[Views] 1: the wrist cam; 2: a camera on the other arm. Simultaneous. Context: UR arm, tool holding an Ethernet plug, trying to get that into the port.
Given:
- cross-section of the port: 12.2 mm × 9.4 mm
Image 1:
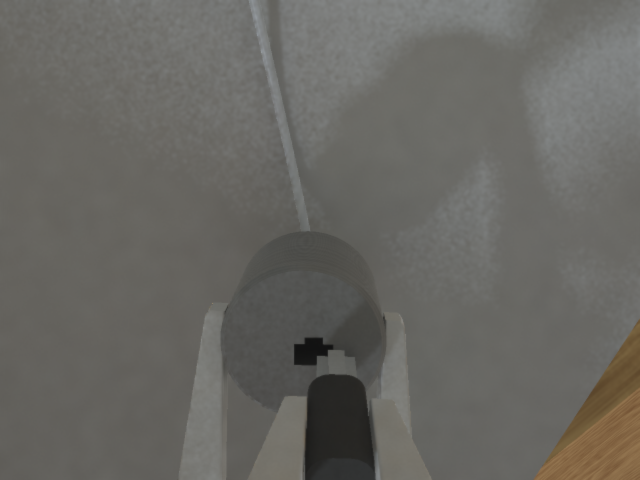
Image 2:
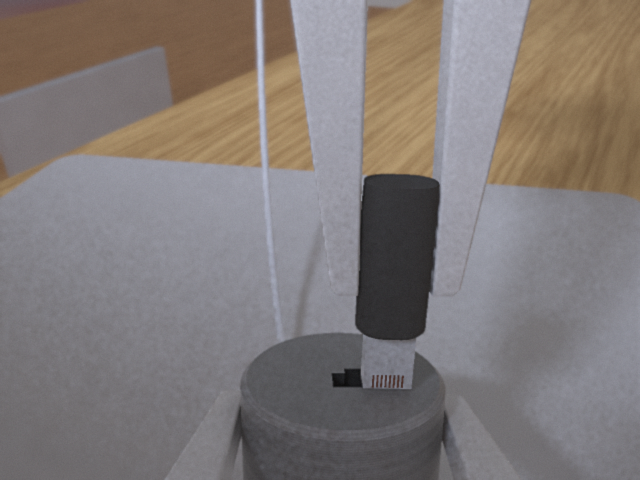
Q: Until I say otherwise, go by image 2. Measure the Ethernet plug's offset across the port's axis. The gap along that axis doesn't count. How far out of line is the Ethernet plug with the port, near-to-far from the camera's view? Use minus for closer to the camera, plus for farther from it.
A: -2.0 mm

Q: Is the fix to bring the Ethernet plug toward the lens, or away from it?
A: Away from the lens, 2.0 mm.

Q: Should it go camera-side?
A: No.

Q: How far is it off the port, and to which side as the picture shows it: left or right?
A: 7.1 mm to the right

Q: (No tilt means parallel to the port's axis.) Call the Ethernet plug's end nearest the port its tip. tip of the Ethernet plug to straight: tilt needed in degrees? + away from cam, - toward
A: -4°

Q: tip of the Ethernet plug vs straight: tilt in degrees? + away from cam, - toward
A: +4°

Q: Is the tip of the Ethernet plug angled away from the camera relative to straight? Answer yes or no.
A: yes
